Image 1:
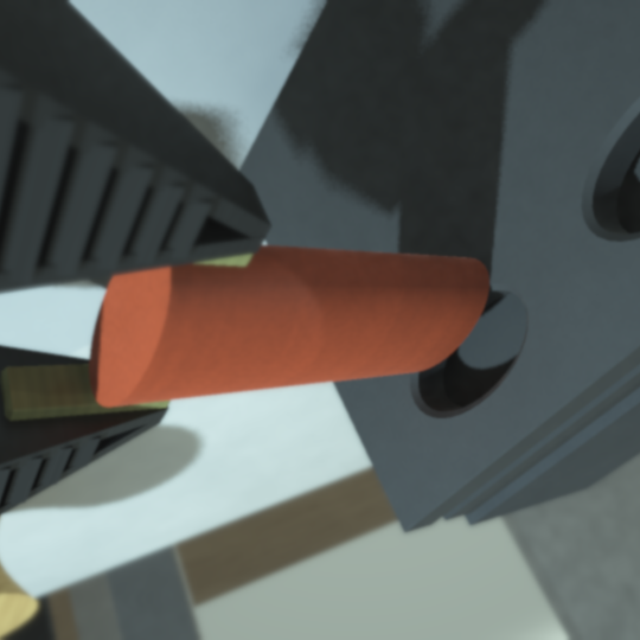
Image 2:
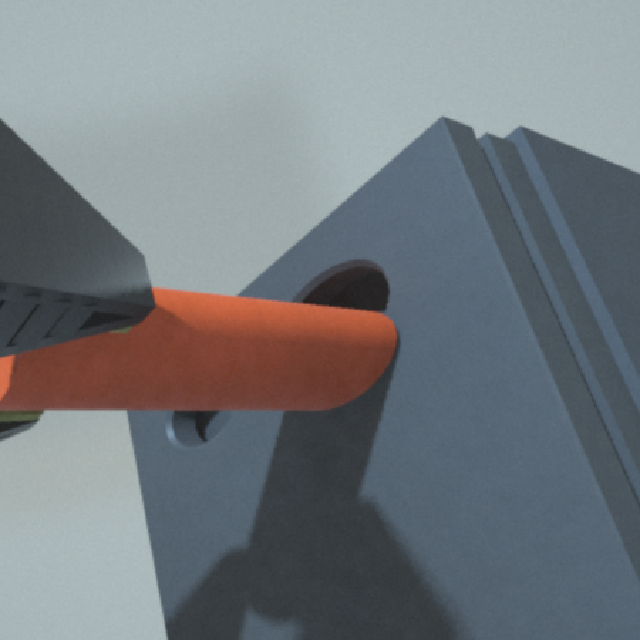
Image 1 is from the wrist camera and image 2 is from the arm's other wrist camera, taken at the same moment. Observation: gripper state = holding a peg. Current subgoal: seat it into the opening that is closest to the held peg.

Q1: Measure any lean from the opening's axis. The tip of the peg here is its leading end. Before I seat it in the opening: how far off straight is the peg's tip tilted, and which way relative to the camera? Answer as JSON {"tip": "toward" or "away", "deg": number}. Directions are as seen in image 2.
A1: {"tip": "toward", "deg": 3}
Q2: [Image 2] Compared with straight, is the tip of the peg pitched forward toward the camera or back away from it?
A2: The tip is pitched forward toward the camera.
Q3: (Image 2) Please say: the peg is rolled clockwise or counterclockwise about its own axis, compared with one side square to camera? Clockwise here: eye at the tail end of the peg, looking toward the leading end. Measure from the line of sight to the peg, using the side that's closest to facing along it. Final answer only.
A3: counterclockwise
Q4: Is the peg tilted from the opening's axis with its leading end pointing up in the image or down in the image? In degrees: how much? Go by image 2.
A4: down, 1°
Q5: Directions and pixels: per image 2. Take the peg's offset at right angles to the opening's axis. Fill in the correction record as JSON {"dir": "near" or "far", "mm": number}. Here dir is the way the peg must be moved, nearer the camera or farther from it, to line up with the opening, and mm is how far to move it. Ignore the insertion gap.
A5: {"dir": "far", "mm": 4.1}
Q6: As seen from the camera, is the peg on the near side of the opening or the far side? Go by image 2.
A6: near
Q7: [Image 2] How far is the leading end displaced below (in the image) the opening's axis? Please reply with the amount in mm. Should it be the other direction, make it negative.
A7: 6.8
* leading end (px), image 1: (436,317)
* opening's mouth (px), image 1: (463,353)
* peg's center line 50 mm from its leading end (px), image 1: (150,326)
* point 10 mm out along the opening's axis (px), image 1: (419,356)
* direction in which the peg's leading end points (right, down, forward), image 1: [0.73, -0.02, 0.68]
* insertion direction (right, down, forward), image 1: [0.77, -0.01, 0.64]
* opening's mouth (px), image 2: (326,320)
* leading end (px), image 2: (339,363)
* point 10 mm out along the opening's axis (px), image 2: (280,317)
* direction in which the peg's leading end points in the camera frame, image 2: [0.84, 0.05, 0.54]
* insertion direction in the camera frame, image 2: [0.82, 0.02, 0.58]
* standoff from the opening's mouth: 0.6 mm
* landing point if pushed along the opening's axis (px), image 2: (342,363)
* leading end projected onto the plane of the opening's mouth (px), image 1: (438,317)
